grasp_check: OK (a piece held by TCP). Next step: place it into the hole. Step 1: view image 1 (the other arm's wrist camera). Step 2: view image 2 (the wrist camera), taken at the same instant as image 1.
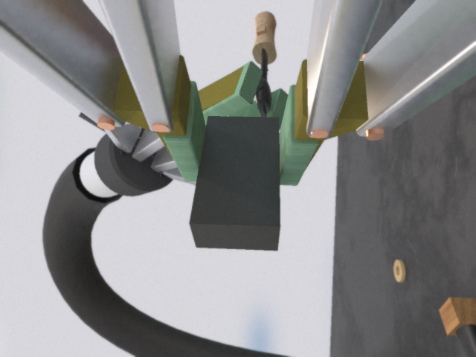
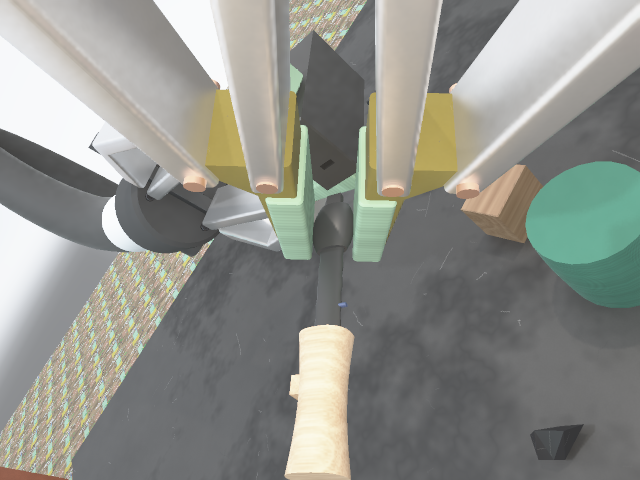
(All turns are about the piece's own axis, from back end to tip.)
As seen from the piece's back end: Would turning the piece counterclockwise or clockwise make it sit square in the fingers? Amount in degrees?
clockwise, 25°
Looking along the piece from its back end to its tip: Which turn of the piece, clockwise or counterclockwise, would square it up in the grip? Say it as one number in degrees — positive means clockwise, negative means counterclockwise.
+25
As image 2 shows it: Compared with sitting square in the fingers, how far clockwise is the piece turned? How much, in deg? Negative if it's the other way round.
-25
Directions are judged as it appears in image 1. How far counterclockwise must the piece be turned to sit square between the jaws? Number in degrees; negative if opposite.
+25
